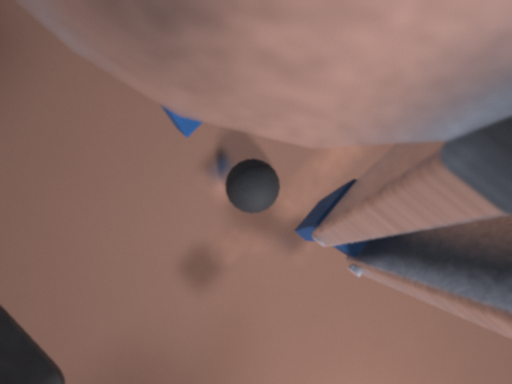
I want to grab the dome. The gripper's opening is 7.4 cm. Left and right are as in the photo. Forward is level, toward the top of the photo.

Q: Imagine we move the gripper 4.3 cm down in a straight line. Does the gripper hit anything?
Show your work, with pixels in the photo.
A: Path of the gripper's tip: [252, 168] to [253, 184]
Height above the table: 3.7 cm to -0.6 cm
After 3.7 cm, a finger hits the table at [221, 136].
Answer: Yes
